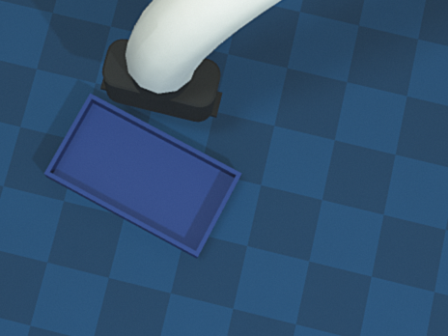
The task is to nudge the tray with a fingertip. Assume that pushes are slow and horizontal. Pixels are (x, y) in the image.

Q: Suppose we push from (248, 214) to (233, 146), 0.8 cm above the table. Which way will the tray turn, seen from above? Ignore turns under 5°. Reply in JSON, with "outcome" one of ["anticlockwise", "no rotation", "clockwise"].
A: {"outcome": "anticlockwise"}
